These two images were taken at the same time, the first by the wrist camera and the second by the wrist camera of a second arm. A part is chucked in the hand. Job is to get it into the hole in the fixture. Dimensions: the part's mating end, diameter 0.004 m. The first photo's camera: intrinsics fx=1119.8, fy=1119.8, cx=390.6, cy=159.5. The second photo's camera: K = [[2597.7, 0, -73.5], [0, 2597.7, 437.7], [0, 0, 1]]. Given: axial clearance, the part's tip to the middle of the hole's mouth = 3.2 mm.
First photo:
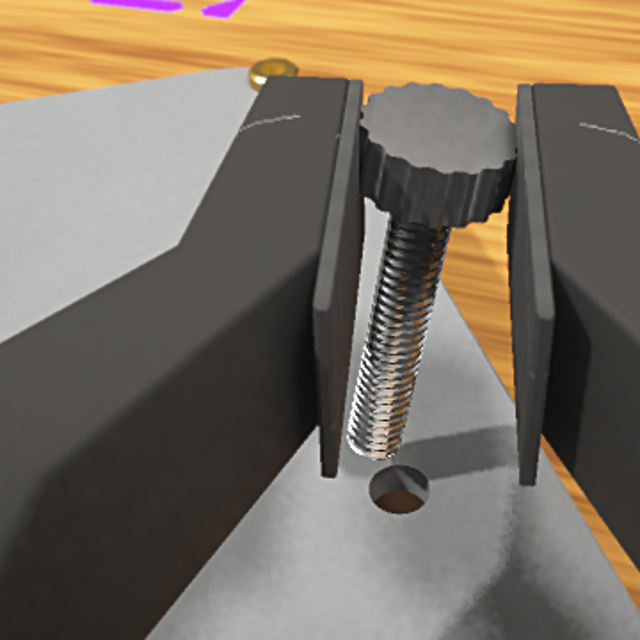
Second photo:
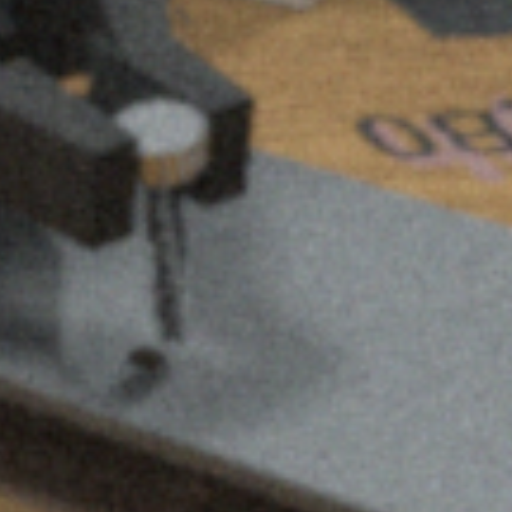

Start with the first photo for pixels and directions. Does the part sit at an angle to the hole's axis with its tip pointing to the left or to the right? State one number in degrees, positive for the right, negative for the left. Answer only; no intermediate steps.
-9

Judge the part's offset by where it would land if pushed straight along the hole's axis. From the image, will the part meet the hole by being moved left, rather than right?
No

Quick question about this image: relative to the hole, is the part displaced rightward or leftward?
It's displaced leftward.

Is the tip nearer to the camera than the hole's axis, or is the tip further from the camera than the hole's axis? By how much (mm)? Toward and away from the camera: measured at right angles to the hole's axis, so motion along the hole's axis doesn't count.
1.7 mm further

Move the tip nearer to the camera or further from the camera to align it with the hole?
Nearer

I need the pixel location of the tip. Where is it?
(373, 440)

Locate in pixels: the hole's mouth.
(399, 489)

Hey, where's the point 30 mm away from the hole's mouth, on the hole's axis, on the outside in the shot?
(402, 134)

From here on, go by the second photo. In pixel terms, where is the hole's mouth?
(147, 357)

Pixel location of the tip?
(172, 333)

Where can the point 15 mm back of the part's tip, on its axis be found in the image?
(164, 221)

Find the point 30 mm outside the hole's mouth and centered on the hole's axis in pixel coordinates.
(165, 112)

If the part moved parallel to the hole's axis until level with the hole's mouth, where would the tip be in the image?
(170, 358)

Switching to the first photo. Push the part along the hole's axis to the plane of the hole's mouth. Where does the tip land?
(373, 470)

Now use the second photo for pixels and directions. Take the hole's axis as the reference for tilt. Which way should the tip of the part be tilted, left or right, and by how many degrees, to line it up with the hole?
Left, 7 degrees

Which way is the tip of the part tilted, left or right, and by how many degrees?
Right, 7 degrees
